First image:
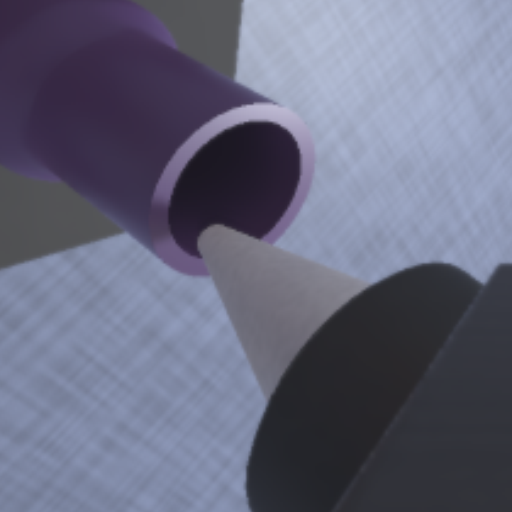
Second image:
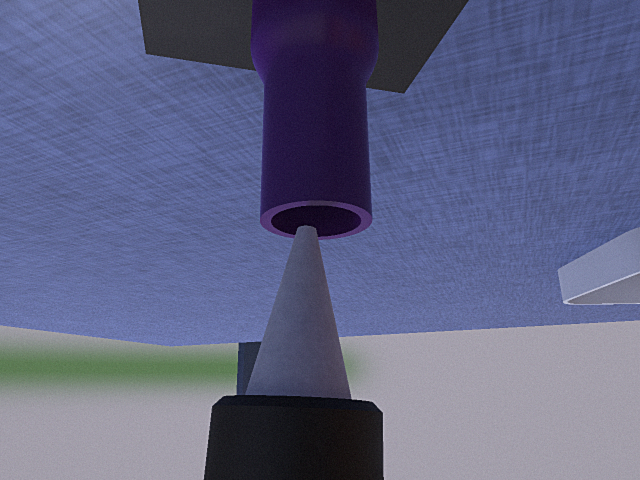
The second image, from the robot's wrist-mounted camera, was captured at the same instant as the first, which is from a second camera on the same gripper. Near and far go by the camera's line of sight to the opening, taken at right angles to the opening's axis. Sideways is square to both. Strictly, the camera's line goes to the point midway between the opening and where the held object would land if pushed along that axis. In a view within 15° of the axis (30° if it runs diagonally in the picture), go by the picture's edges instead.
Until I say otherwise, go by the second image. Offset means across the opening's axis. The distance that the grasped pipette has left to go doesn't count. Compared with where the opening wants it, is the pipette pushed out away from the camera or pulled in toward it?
Pulled in
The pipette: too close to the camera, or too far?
Too close
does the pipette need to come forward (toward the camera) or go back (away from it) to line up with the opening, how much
back, 4.1 mm
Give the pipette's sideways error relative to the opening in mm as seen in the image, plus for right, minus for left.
-1.2 mm
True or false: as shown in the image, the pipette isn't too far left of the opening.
False
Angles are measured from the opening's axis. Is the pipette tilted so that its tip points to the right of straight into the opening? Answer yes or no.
yes
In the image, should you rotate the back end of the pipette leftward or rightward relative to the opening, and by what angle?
Rightward, 2.6°
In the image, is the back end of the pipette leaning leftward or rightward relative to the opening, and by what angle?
Leftward, 2.6°
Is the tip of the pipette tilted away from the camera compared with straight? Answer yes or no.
yes
